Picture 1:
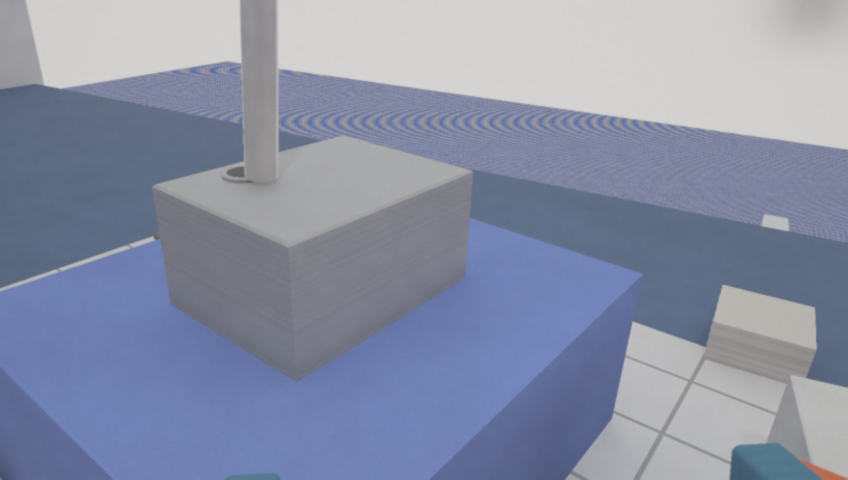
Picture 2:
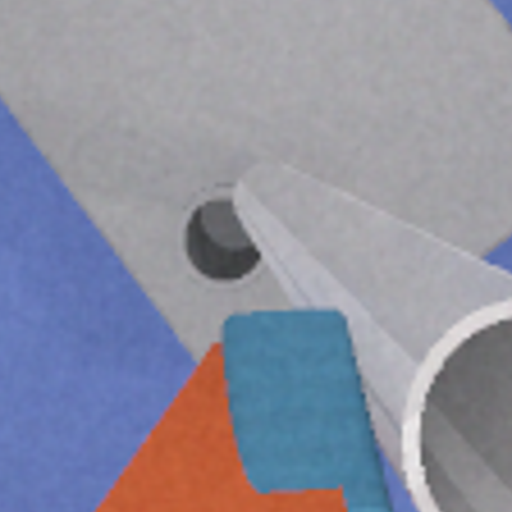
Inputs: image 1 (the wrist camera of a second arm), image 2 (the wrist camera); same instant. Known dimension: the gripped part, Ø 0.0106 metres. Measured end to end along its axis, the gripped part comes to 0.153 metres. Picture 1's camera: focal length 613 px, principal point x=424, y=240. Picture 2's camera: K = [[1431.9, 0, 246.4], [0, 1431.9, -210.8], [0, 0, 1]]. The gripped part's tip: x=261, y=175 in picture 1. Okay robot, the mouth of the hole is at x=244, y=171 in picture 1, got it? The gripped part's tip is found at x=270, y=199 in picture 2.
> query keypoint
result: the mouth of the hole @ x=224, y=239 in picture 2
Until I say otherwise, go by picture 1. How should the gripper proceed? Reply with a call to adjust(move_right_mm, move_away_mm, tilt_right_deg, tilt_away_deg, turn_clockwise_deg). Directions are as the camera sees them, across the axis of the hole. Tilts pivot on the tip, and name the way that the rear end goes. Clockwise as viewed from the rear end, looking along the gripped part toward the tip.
adjust(-5.4, 7.0, -3, 6, 0)
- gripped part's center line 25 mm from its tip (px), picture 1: x=260, y=100
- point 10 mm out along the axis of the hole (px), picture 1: x=241, y=142
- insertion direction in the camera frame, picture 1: [-0.04, 0.91, 0.42]
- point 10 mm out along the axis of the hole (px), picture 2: x=219, y=250
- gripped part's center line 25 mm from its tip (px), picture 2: x=284, y=211
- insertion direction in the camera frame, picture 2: [0.05, 0.16, 0.99]
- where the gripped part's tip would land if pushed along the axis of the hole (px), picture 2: x=271, y=198
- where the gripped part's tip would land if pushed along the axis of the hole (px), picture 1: x=261, y=177
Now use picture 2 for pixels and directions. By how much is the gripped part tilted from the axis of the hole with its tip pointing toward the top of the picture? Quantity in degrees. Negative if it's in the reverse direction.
-3
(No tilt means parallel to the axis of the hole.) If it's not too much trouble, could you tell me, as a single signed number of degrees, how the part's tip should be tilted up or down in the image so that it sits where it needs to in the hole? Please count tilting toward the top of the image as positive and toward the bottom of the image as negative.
+3°
